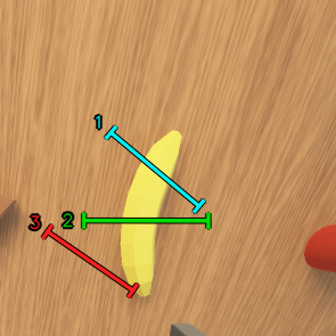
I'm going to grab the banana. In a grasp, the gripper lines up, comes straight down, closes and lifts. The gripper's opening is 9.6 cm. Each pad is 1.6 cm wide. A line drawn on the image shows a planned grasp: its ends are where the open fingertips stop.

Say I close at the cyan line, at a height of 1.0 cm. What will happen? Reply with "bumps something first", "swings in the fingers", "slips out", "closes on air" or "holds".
holds
